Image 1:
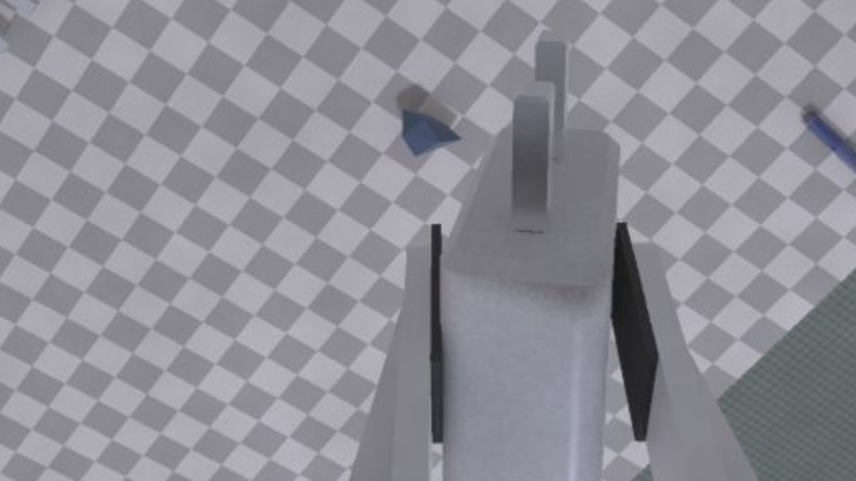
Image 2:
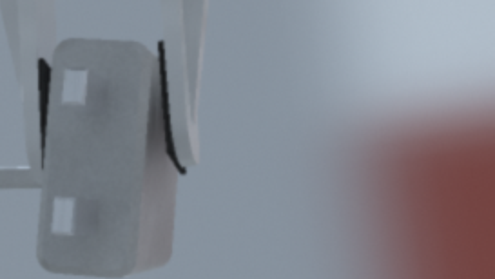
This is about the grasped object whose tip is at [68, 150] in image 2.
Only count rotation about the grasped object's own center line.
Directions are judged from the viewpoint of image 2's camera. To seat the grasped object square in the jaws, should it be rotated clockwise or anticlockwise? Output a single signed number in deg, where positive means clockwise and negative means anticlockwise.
-11.4
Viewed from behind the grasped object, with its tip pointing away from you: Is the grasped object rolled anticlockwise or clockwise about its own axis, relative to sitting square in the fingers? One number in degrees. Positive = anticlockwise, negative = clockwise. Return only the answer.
11.4
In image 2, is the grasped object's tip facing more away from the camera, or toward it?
Toward
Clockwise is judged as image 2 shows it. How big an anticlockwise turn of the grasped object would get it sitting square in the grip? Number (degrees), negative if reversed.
11.4
